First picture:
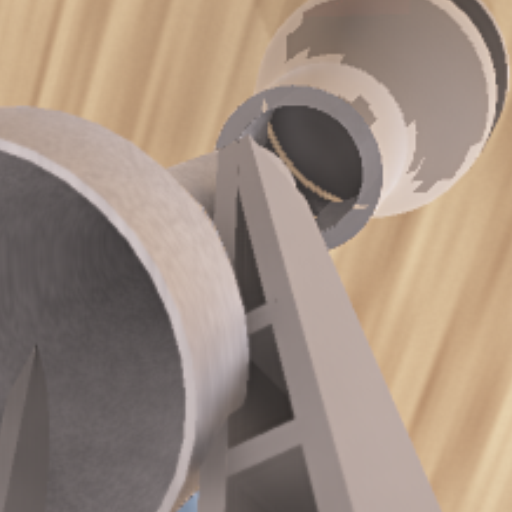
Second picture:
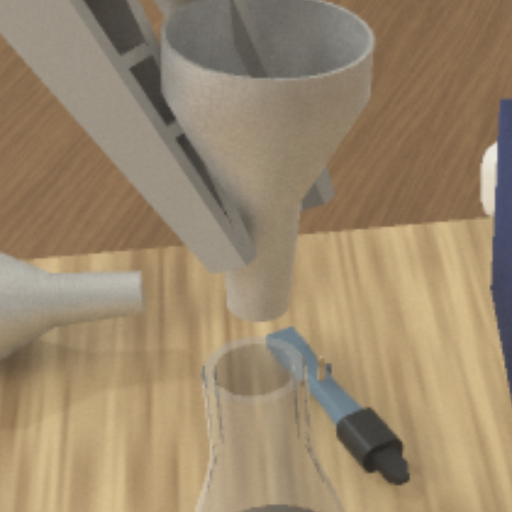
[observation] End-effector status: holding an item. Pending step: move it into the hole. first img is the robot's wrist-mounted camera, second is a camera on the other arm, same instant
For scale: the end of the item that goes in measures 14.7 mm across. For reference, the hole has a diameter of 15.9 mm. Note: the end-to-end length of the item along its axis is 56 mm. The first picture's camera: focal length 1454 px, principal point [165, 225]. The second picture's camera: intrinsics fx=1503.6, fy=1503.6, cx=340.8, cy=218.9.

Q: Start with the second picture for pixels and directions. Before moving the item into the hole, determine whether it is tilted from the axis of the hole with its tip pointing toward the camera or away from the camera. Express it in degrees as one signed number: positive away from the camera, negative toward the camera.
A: -2

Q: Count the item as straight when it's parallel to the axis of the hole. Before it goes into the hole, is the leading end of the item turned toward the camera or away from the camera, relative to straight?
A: toward

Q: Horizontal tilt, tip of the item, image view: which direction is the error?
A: Left

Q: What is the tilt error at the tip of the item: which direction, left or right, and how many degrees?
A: Left, 6°

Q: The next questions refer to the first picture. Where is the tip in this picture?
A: [247, 196]

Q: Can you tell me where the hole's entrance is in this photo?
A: [296, 171]

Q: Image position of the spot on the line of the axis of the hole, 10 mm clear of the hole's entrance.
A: [276, 190]

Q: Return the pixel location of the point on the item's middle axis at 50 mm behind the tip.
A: [13, 343]

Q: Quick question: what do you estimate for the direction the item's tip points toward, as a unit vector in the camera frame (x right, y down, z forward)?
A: [0.42, -0.25, 0.87]

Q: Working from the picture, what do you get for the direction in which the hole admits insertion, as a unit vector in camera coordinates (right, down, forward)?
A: [0.31, -0.25, 0.92]

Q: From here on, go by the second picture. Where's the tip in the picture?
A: [257, 304]

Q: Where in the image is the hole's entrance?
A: [254, 369]

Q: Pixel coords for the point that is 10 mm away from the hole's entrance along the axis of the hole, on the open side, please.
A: [250, 329]

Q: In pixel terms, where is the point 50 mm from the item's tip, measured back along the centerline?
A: [266, 65]

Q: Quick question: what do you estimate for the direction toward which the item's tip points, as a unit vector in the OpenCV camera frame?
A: [-0.06, 0.85, 0.52]

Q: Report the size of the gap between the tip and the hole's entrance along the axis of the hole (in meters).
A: 0.0160 m

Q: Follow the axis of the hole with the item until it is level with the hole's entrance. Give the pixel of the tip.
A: [263, 369]

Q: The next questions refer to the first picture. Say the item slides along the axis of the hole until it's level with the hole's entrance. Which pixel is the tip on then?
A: [282, 164]

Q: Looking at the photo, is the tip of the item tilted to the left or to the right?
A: To the right.

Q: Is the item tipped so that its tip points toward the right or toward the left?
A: Its tip points toward the right.

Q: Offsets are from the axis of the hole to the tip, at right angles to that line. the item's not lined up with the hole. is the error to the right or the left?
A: to the left

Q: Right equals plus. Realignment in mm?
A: 1.8 mm
